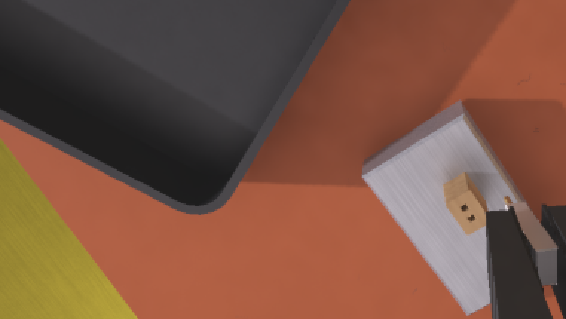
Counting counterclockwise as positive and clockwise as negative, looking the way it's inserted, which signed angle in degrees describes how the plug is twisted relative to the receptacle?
-29.0°

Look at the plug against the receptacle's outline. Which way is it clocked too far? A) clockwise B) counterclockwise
A

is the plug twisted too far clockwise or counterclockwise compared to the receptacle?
clockwise

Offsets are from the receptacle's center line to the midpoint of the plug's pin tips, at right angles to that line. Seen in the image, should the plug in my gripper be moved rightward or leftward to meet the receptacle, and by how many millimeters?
Leftward, 9.5 mm

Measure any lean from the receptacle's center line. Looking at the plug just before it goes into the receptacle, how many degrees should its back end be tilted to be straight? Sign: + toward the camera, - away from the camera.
-3.0°

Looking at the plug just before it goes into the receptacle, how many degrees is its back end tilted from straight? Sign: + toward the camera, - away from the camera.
+3.0°

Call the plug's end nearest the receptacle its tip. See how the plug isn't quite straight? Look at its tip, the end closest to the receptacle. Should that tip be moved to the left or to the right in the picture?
Right

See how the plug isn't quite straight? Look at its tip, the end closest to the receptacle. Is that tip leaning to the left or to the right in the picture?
Left

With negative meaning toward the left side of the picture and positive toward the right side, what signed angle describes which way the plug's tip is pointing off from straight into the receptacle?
-5.9°

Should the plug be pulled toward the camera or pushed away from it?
pushed

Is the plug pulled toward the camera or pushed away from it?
pulled

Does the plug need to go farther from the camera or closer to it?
Farther from the camera, by 3.6 mm.
